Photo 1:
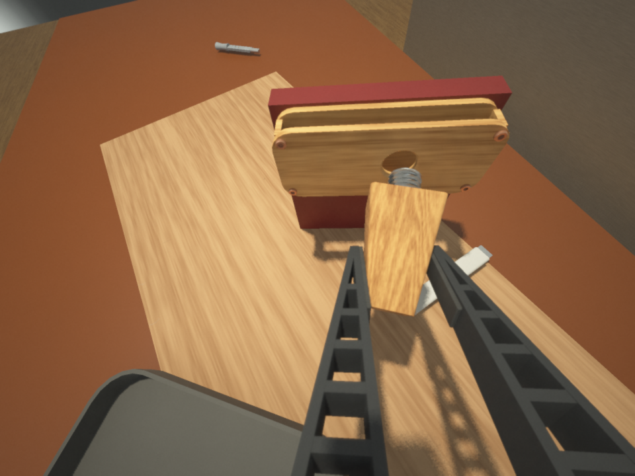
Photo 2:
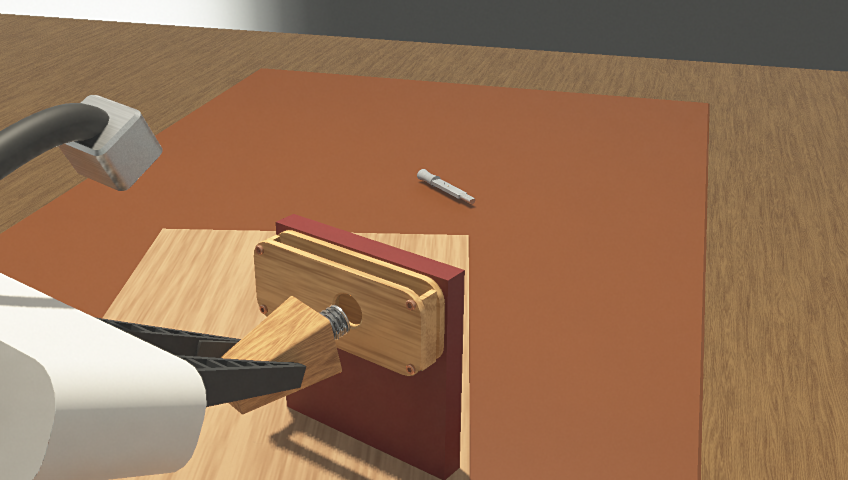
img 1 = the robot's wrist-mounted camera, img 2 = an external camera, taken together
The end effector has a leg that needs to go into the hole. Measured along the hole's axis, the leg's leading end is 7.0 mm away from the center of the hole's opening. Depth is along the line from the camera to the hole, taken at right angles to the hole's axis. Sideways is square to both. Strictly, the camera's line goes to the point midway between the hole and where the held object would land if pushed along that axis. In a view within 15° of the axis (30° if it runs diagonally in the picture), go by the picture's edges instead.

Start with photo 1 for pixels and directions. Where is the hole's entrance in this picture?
(399, 165)
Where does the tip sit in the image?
(405, 176)
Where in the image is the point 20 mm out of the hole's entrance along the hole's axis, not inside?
(404, 196)
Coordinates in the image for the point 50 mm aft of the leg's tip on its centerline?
(390, 274)
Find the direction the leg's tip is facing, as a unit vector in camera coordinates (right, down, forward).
[0.22, -0.94, 0.26]
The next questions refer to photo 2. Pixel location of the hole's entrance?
(347, 310)
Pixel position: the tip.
(340, 318)
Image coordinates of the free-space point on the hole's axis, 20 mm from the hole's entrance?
(319, 327)
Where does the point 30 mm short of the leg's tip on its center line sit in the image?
(290, 349)
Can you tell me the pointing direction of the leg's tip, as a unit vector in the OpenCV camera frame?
[0.74, -0.45, 0.50]
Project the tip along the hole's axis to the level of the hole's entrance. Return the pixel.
(350, 312)
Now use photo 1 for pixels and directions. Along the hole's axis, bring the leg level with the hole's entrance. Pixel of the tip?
(403, 165)
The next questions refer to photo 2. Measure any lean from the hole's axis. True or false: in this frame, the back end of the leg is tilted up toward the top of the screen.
False
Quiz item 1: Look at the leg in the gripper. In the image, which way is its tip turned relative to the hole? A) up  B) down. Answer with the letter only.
A
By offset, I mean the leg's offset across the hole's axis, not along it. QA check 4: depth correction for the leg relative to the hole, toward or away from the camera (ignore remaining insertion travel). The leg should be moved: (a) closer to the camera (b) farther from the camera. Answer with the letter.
b
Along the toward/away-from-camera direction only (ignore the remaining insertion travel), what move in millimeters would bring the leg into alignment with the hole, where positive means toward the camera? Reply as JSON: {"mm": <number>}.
{"mm": -1.3}
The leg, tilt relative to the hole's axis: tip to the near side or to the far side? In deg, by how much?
Near side, 17°
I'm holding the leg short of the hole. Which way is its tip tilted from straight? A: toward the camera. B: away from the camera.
A
